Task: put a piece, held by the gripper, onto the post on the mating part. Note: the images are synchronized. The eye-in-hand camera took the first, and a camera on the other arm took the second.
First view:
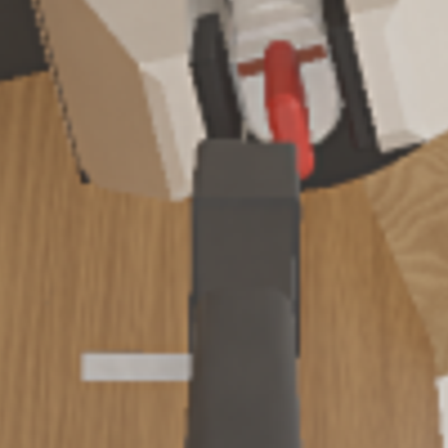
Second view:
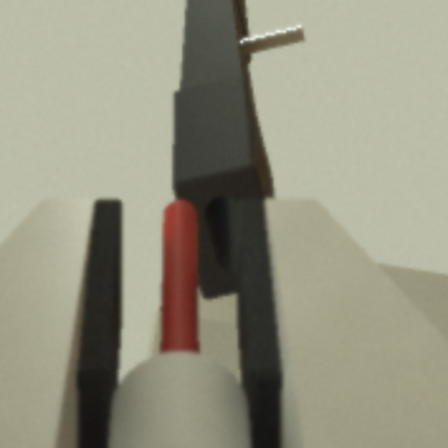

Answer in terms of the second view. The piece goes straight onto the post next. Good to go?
No. Roll the piece 14 degrees counterclockwise, as seen from its back end. Shift the piece 4.3 mm left and 3.8 mm towards the camera. Then guide it straight on.

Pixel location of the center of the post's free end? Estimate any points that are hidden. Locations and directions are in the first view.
[289, 138]

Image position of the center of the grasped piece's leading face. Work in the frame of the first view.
[245, 215]

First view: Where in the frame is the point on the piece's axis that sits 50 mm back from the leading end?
[243, 395]

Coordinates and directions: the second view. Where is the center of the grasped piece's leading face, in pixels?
[229, 234]

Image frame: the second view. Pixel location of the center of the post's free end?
[179, 234]

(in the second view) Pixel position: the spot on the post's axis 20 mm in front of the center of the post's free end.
[179, 135]

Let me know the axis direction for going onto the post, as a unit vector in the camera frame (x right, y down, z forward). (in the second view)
[0.00, 0.21, -0.98]

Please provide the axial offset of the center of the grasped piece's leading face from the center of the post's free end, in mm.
7.1 mm

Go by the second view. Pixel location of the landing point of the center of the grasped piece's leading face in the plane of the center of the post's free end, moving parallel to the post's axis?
[231, 274]

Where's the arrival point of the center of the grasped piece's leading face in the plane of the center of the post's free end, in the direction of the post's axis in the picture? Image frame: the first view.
[245, 196]

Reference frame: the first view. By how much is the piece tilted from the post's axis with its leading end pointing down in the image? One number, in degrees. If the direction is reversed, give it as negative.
0

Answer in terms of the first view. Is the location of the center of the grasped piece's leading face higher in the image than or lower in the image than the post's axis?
Lower
